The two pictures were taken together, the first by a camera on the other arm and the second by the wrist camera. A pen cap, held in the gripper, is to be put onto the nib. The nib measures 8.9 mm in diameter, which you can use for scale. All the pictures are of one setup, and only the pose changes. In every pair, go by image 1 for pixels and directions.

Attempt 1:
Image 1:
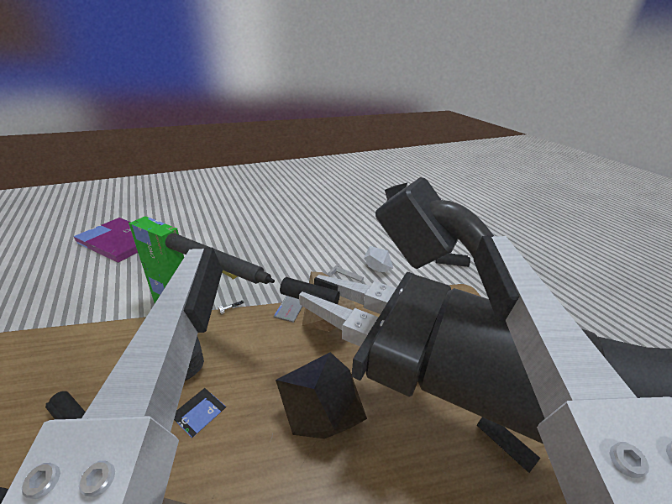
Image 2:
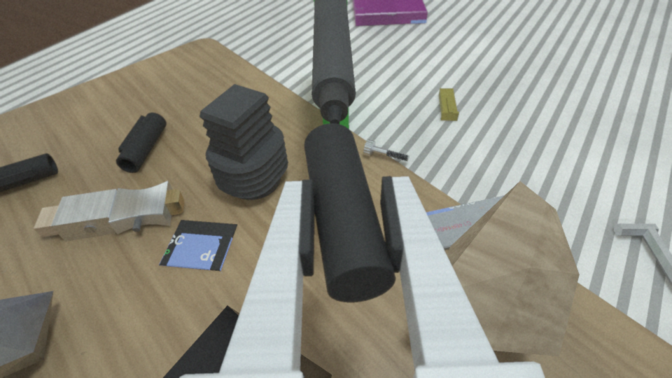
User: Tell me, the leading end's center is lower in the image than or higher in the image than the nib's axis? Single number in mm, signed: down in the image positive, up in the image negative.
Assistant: -0.1
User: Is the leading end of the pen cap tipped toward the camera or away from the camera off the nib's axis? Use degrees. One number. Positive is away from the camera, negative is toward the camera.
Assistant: -5
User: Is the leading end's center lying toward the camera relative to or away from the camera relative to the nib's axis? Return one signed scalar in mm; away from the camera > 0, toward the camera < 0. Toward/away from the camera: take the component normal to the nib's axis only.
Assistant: -2.3
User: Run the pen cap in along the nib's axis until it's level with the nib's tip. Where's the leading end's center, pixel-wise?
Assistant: (272, 280)

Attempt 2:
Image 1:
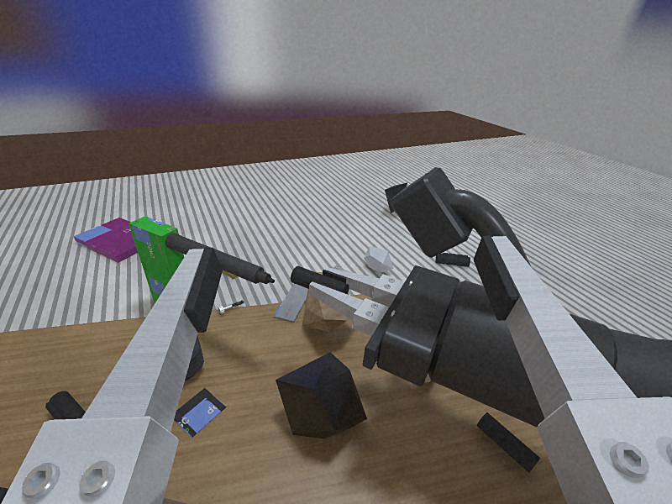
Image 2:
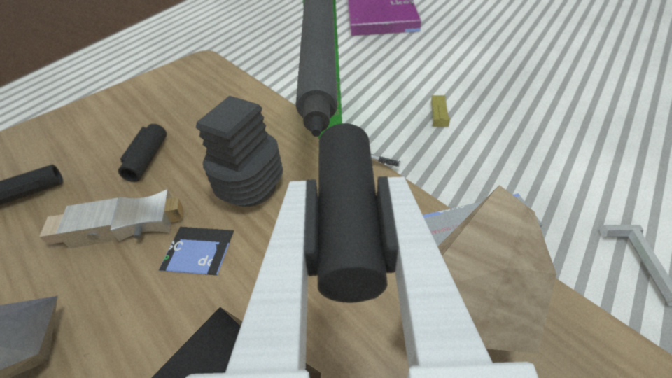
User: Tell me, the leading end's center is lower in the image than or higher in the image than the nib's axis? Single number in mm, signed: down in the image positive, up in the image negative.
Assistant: -10.7
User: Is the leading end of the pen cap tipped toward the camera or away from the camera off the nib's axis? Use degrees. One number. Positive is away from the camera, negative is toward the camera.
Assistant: 0
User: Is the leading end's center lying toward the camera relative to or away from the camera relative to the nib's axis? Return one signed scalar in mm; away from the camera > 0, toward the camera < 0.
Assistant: 0.7
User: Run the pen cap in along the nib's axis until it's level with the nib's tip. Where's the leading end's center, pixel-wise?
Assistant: (279, 268)

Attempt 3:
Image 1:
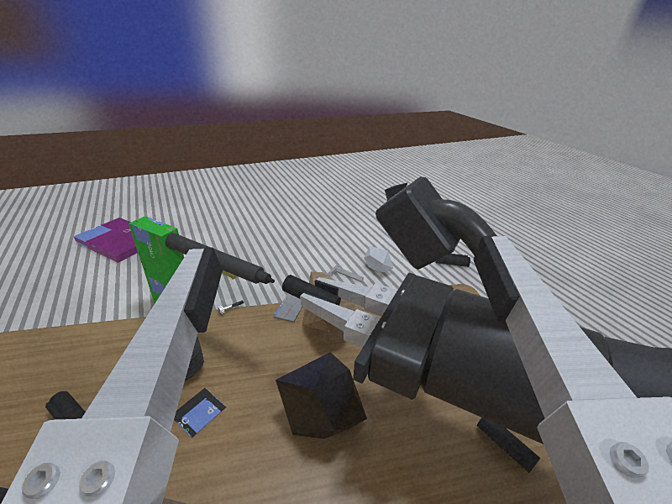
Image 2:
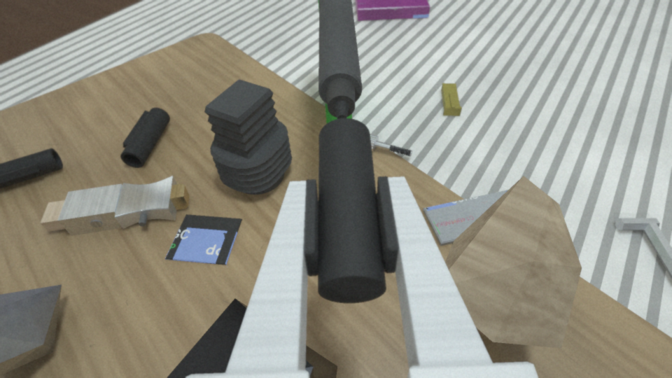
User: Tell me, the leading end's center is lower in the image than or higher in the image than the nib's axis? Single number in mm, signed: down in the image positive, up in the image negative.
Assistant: -2.8
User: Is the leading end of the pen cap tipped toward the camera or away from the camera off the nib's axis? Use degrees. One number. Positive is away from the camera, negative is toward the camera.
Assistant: -3
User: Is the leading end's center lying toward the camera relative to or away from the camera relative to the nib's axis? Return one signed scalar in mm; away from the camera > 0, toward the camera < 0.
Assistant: -2.3
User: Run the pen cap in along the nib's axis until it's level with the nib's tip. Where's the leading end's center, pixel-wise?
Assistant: (273, 277)

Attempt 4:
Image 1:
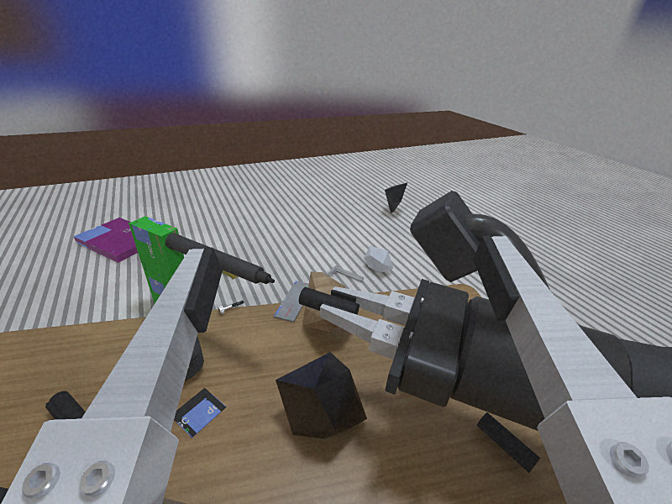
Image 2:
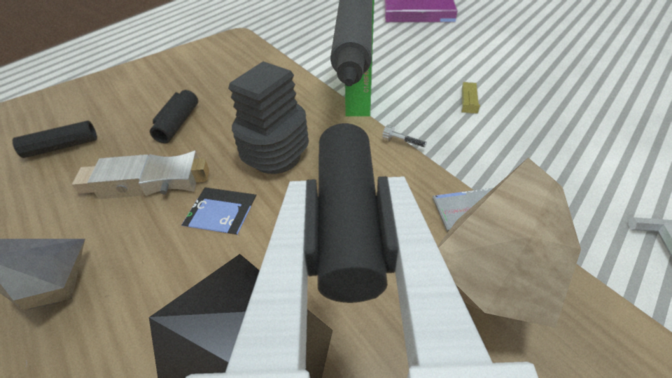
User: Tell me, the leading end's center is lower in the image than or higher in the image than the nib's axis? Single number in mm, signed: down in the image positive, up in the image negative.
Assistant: 1.5
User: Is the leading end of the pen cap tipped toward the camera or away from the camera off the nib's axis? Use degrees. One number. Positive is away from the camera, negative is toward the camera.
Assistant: -4
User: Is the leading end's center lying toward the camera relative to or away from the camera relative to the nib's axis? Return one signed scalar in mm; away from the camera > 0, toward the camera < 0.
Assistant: 1.4
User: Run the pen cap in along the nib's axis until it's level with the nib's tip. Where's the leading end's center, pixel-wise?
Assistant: (273, 283)

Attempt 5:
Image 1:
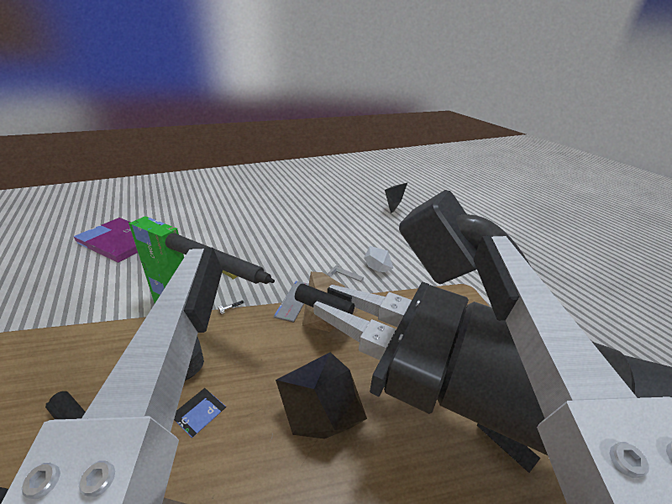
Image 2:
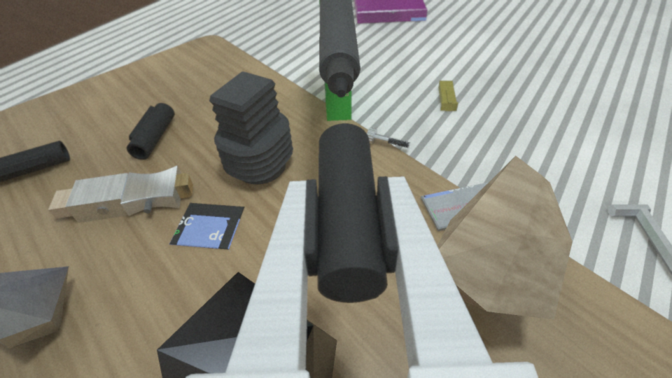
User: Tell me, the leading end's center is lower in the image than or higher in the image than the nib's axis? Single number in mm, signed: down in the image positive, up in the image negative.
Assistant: 0.0
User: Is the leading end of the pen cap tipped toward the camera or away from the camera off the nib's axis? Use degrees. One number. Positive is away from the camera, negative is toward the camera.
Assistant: 0
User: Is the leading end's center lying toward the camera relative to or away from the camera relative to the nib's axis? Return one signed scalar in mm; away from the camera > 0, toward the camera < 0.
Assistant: 0.0
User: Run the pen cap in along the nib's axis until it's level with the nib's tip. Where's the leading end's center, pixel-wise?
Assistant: (273, 281)
